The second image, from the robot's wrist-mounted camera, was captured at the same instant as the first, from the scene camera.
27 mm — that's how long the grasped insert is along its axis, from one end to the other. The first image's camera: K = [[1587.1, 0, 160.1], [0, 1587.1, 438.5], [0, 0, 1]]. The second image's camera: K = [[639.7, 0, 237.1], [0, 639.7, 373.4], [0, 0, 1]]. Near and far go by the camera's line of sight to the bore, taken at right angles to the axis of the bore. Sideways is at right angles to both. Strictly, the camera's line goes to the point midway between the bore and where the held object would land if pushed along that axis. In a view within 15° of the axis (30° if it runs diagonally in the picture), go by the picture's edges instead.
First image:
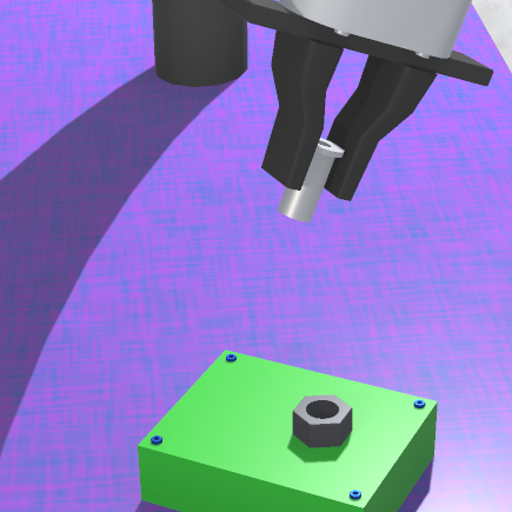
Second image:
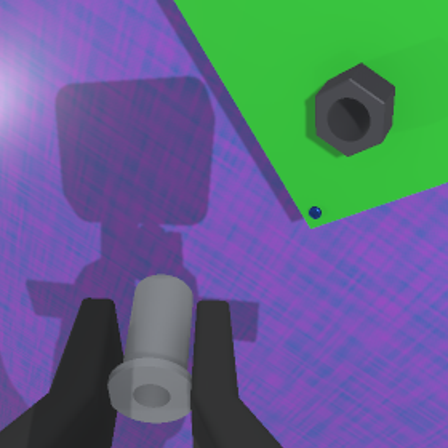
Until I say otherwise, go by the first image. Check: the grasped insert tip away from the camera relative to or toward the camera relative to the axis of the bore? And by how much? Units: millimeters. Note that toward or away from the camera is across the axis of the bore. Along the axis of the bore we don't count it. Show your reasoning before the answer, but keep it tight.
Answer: The first image: leading end at (294, 214), bore at (322, 409)
The second image: leading end at (163, 296), bore at (348, 120)
Let g be the gap along the axis, d the offset away from the first image's camera, and s the offset to the right in the first image
s ≈ -10.7 mm
In the first image it looks 68.1 mm out along the axis: 0.83 g + 0.56 d + 0.01 s = 68.1
In the second image it looks 48.9 mm out along the axis: 0.52 g - 0.85 d + 0.07 s = 48.9
Solving: g = 86.1 mm, d = -5.8 mm
Final answer: 5.8 mm toward
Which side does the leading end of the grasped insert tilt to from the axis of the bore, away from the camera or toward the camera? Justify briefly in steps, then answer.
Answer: If it were straight, the grasped insert would be seen about 63° from end-on
It's seen about 77° from end-on
Its rear end leans 77 - 63 = 14° away from the camera, so its leading end points toward the camera
Final answer: Toward
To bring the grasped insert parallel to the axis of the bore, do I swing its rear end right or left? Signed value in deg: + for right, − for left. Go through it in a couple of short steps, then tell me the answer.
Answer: Leading end at (294, 214)
20 mm back along its center line: (314, 161)
If it were straight, that would be at (294, 162)
The difference has a component of 20.4 px right
At about 2.91 px/mm, that's 20.4 / 2.91 = 7.0 mm
Its rear end leans asin(7.0 / 20) = 20° that way, so its leading end points left
Final answer: -20
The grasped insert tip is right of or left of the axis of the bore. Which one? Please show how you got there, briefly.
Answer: Leading end at (294, 214), bore at (322, 409)
Gap along the axis ≈ 86.6 mm
Pushed straight in, it lands at (294, 417)
Its miss has a component of 28.1 px left
Scale that way ≈ 2.62 px/mm
Offset = 28.1 / 2.62 = 10.7 mm
Final answer: Left
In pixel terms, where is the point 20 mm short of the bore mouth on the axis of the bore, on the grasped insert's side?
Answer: (322, 365)
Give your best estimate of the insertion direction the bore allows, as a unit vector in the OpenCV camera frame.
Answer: [0.05, 0.81, 0.58]
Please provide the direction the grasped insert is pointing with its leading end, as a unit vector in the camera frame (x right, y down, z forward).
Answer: [-0.32, 0.87, 0.38]
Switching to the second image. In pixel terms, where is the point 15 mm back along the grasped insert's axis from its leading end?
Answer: (157, 348)
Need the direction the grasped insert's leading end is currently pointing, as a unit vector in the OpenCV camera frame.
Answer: [0.01, -0.76, 0.65]
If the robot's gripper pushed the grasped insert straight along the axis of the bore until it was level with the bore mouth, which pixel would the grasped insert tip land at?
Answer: (308, 110)
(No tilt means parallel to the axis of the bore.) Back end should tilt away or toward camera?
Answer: away
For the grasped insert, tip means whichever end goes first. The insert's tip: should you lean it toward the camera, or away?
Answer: toward
